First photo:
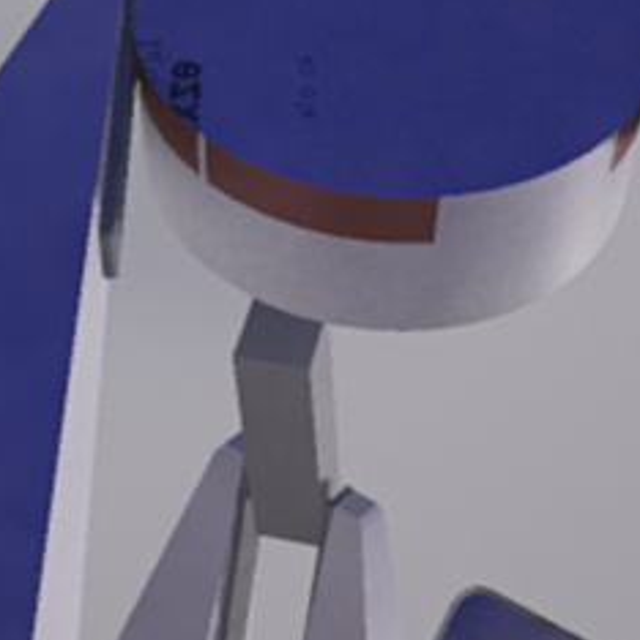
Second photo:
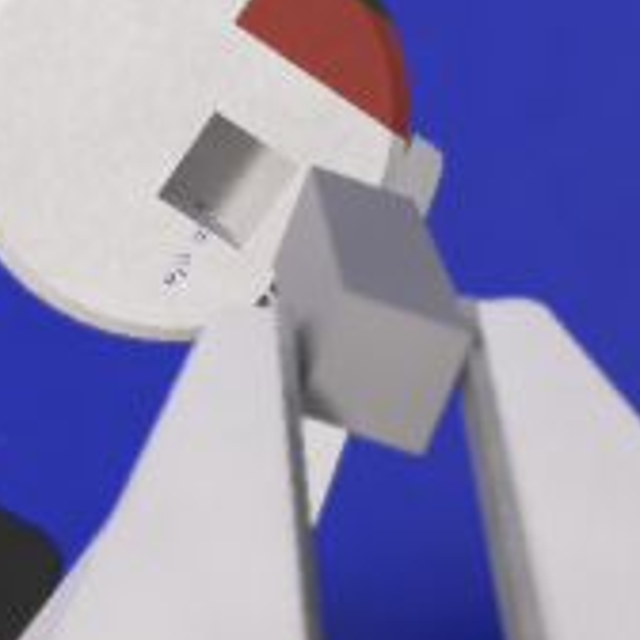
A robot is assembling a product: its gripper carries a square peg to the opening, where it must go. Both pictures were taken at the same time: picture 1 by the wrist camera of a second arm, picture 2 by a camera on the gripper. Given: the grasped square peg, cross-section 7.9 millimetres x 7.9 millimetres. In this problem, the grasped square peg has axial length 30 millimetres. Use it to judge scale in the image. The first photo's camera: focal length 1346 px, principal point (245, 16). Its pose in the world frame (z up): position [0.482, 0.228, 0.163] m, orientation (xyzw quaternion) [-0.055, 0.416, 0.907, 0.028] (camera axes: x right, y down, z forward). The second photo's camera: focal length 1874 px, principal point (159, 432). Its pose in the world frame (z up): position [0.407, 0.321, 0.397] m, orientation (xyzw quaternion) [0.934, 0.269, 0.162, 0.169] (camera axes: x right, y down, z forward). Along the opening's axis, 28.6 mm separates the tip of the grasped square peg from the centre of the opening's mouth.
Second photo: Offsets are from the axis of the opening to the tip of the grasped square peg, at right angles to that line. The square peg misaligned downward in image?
No

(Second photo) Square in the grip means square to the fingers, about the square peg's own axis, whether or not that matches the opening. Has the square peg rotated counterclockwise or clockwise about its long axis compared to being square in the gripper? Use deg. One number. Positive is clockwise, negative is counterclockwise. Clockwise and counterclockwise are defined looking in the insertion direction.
20.8

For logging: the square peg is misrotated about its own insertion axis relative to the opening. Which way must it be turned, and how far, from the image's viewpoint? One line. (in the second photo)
clockwise 15.4 degrees

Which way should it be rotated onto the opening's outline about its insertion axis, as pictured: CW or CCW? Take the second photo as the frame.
CW

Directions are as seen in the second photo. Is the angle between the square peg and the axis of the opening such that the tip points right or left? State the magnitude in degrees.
right, 5.9 degrees

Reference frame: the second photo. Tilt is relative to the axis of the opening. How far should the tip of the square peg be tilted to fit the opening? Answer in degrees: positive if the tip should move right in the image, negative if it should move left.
-5.9°

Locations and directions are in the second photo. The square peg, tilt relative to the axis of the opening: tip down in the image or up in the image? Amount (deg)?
up, 1.1 degrees

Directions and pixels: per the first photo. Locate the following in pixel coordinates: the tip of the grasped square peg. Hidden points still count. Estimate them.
(280, 332)

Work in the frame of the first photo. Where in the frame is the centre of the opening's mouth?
(310, 169)

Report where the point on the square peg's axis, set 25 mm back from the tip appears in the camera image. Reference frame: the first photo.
(296, 484)

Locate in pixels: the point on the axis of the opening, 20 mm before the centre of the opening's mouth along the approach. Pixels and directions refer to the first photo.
(305, 319)

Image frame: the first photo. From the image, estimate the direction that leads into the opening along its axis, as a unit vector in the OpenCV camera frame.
[-0.01, -0.77, -0.63]

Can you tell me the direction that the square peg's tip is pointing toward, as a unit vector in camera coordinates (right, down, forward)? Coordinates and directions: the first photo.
[-0.08, -0.81, -0.57]

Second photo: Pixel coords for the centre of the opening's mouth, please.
(228, 181)

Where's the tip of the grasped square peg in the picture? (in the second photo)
(342, 231)

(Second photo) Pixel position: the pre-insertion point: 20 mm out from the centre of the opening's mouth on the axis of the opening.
(260, 241)

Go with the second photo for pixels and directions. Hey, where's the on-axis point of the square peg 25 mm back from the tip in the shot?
(375, 346)

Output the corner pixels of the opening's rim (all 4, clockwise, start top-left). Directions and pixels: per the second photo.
(215, 110), (300, 166), (240, 251), (155, 196)

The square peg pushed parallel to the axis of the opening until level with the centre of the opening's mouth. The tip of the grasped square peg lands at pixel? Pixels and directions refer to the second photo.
(282, 147)

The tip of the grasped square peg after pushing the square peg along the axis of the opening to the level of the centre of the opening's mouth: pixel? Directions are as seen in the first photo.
(283, 127)

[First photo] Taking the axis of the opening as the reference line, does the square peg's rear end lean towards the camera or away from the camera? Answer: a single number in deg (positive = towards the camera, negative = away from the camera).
4.1

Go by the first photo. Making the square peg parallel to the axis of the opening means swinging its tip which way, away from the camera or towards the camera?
towards
